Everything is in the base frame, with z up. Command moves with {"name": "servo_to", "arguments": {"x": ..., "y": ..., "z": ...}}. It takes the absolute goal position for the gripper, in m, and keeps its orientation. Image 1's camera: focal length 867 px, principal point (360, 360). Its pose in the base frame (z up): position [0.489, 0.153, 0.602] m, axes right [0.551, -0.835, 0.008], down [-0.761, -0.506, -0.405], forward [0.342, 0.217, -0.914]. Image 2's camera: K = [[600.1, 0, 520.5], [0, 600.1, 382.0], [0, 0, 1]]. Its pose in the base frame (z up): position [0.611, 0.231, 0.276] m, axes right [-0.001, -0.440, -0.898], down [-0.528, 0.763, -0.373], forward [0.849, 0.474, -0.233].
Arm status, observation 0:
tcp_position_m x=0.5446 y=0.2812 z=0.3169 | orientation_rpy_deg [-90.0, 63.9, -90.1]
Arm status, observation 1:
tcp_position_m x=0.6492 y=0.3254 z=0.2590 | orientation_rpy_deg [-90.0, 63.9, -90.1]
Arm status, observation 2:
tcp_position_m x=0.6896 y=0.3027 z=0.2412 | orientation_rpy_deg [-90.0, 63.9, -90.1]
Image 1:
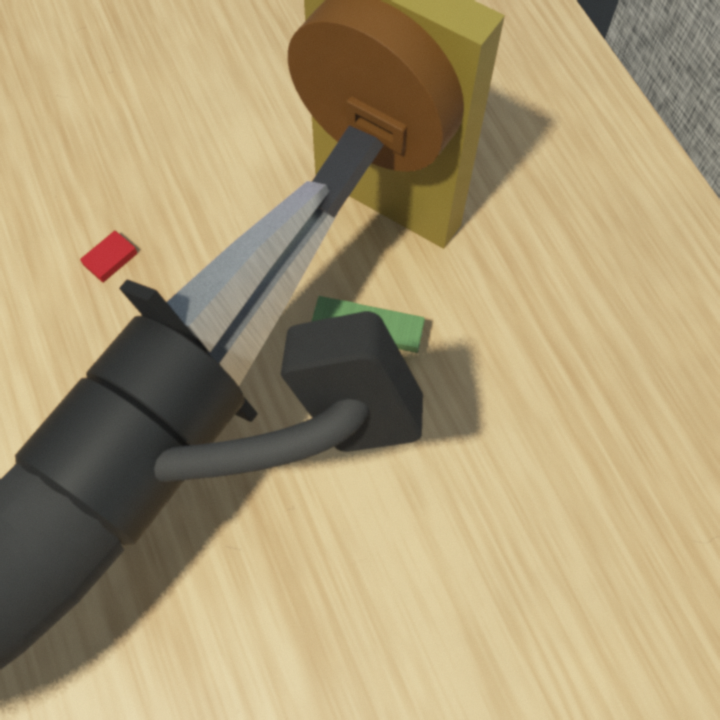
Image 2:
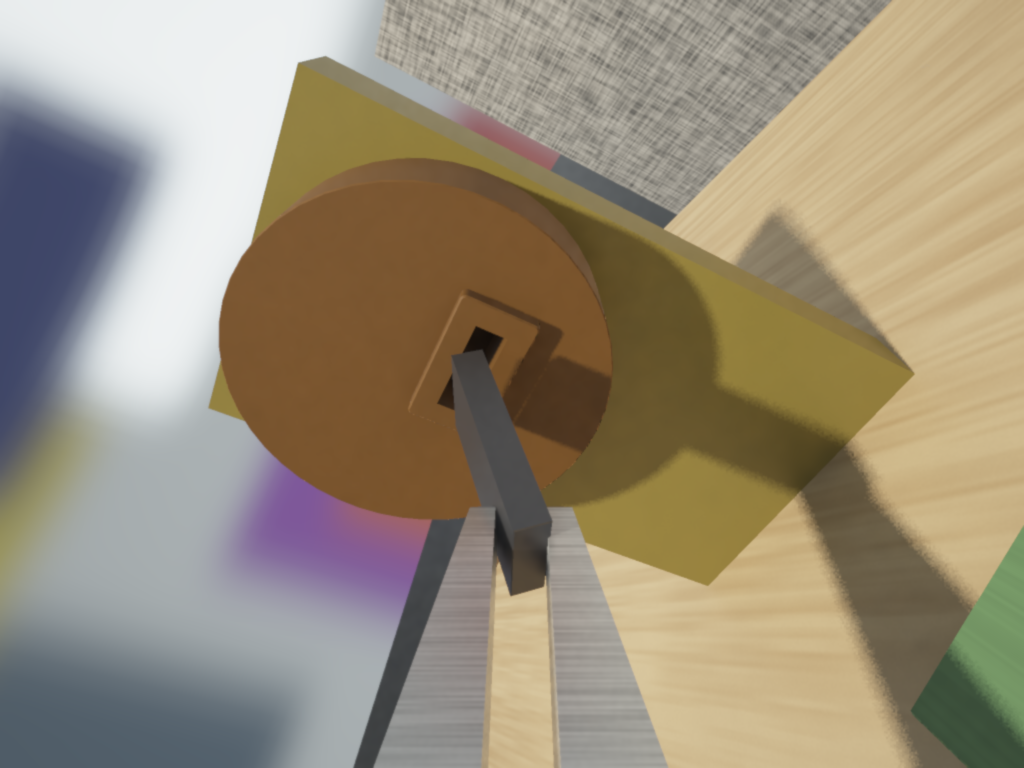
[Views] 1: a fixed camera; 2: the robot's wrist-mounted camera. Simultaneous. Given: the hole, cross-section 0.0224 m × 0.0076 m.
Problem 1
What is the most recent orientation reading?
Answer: [-90.0, 63.9, -90.1]
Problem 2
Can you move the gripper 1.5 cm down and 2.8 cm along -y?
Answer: {"name": "servo_to", "arguments": {"x": 0.6896, "y": 0.2747, "z": 0.2262}}
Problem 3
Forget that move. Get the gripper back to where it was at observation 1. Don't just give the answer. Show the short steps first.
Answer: Now at x=0.6896 y=0.3027 z=0.2412
Move by x=-0.0404 y=0.0227 z=0.0178
x: 0.6896 - 0.0404 = 0.6492
y: 0.3027 + 0.0227 = 0.3254
z: 0.2412 + 0.0178 = 0.2590
Final answer: {"name": "servo_to", "arguments": {"x": 0.6492, "y": 0.3254, "z": 0.2590}}
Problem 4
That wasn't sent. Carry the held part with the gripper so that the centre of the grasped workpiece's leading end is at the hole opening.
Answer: {"name": "servo_to", "arguments": {"x": 0.6951, "y": 0.3018, "z": 0.2413}}
